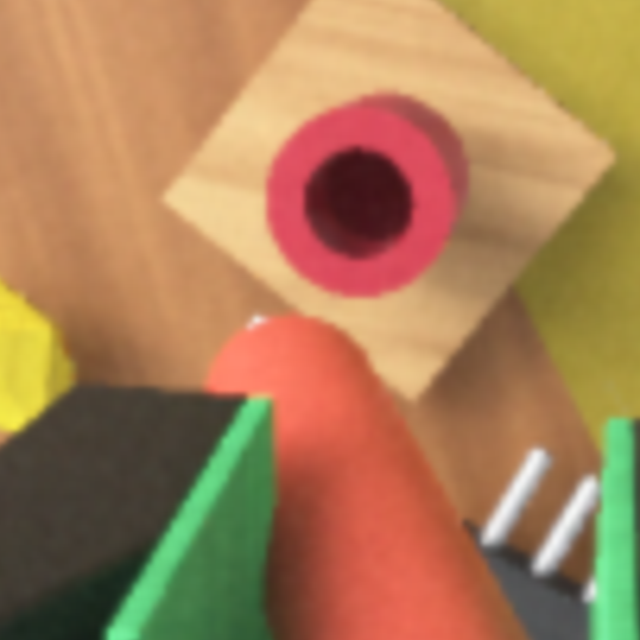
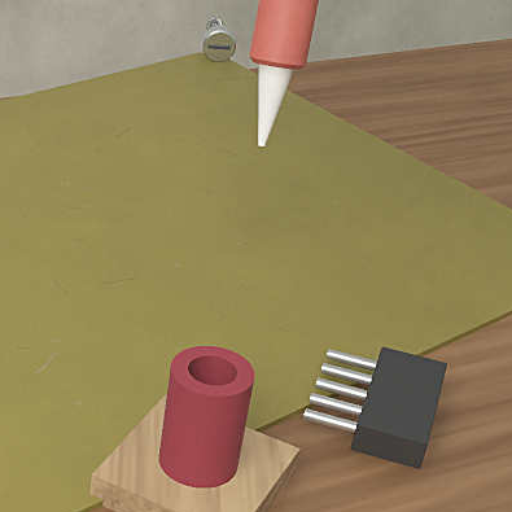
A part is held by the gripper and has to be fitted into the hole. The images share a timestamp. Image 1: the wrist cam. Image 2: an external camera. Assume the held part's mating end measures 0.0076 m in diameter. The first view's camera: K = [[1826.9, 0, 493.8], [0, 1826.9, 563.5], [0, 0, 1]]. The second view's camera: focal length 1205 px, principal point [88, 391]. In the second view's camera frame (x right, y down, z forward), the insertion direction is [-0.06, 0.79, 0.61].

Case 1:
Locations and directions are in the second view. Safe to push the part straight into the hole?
Not yet. Tilt the part's back end 18° toward the camera, pivoting on its tip. Shift the part 2.8 mm left. Then guide it straight in.
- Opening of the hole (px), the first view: [358, 203]
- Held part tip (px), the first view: [261, 324]
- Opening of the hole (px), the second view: [212, 370]
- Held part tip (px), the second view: [261, 145]
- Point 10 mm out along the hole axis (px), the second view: [217, 337]
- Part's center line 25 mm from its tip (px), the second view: [283, 27]
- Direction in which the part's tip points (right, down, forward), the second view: [-0.14, 0.93, 0.34]
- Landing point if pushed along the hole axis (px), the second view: [224, 370]
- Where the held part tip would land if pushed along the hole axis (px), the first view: [355, 229]
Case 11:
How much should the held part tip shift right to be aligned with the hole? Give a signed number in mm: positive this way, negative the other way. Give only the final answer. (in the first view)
0.3
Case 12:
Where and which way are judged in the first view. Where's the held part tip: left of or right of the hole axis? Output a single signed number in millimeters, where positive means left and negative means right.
0.3
